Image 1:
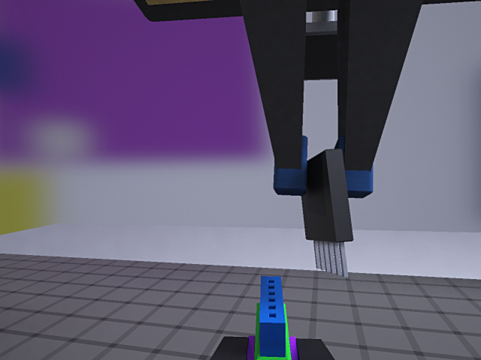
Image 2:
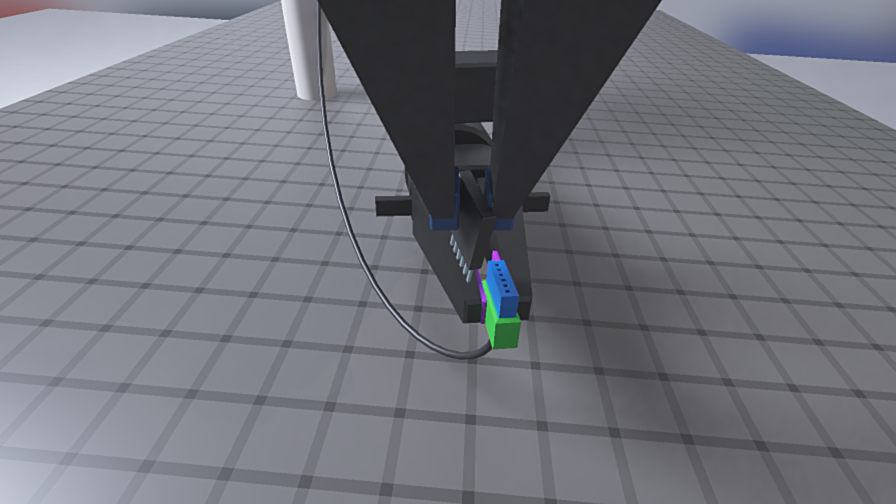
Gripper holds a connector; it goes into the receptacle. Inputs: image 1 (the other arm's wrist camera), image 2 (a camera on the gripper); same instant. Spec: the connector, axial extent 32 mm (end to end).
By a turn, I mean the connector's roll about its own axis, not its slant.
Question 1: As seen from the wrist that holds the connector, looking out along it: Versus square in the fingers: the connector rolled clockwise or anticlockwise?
anticlockwise
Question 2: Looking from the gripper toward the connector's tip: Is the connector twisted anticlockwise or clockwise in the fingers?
anticlockwise
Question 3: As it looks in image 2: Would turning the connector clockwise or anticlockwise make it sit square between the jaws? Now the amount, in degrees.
19° clockwise
